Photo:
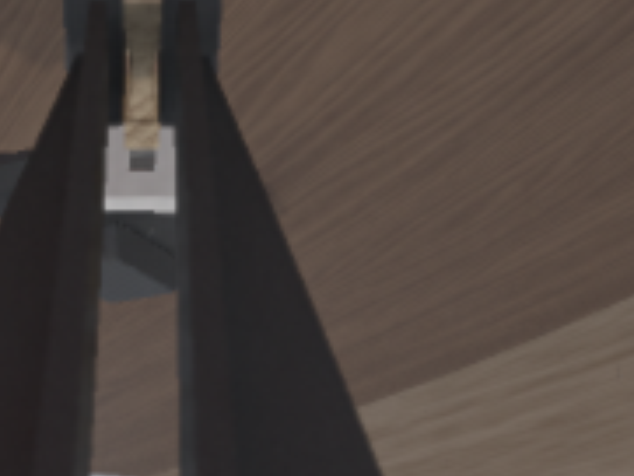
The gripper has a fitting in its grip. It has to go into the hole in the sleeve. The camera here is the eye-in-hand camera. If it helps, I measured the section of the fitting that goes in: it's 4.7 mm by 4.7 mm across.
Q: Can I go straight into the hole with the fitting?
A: Yes. It's lined up and straight, so slide it straight in.
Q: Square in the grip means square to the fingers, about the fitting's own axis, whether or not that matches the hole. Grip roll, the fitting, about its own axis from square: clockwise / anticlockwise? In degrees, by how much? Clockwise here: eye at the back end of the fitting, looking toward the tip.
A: Hard to tell from this view: somewhere between 23 degrees clockwise and 14 degrees anticlockwise. I'd look again from closer, or from another side.
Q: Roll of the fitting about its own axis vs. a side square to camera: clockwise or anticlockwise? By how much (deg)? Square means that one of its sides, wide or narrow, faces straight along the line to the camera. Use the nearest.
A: Hard to tell from this view: probably between 32 degrees clockwise and 5 degrees anticlockwise. A closer look or another angle would help.
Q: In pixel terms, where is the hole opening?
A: (142, 158)
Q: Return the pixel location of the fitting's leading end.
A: (142, 137)
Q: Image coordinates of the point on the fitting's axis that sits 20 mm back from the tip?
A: (142, 83)
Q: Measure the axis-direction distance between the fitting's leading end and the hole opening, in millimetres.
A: 8.7
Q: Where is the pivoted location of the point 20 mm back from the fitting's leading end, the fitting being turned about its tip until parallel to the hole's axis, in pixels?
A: (142, 83)
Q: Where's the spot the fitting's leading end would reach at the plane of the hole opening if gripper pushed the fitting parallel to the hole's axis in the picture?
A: (141, 158)
